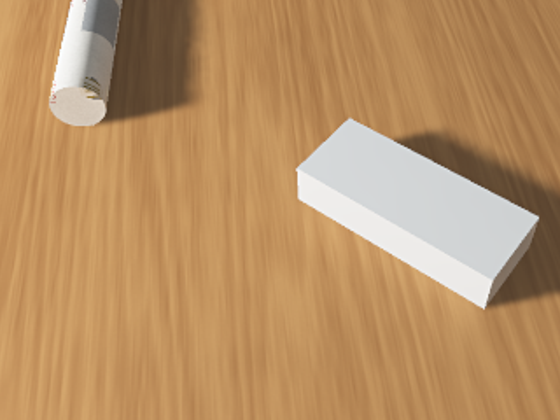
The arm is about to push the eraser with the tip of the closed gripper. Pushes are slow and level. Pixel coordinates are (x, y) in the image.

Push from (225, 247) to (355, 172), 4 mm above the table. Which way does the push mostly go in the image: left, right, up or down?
right

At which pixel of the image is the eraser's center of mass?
(412, 207)

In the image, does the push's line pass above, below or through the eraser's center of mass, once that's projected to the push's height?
Above it

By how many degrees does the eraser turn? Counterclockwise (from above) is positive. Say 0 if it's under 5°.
-37
